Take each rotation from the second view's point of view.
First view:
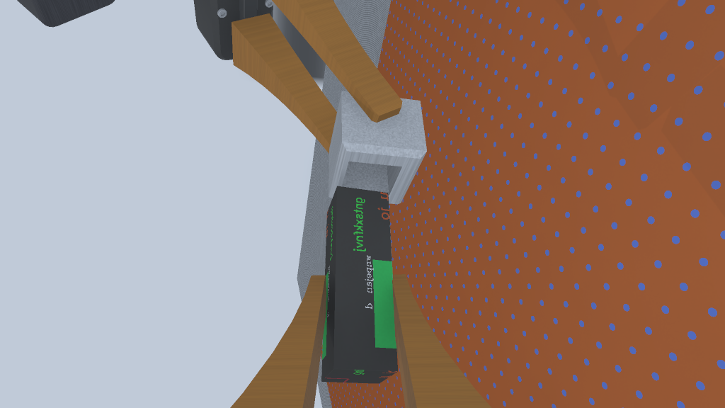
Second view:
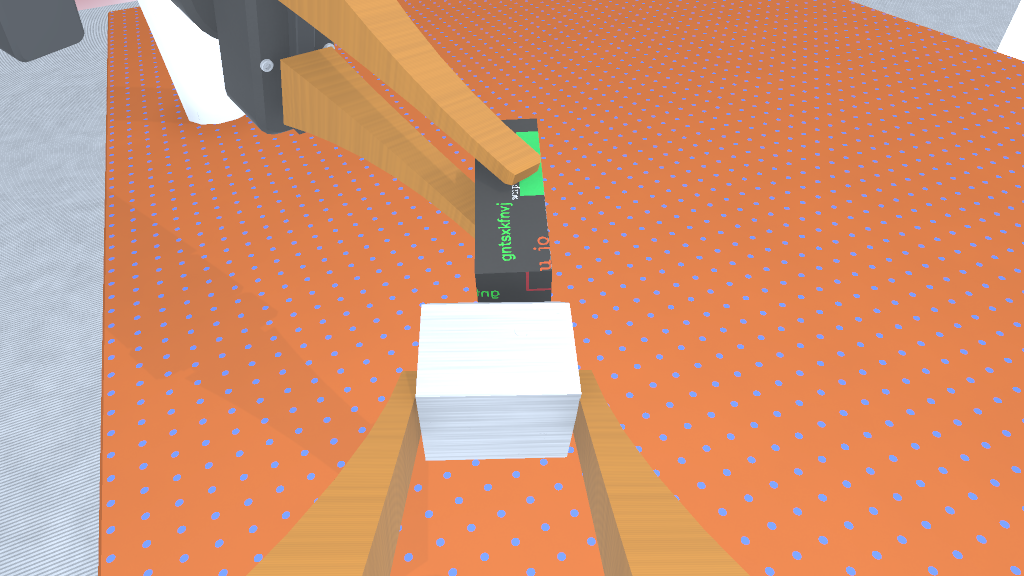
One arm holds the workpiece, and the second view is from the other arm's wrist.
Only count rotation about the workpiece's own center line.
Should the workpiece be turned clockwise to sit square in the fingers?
Yes
